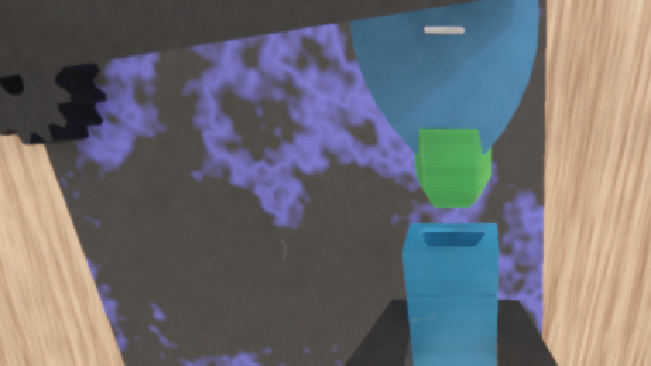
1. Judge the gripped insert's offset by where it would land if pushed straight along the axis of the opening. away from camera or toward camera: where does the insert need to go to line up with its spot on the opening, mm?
away from camera, 12 mm
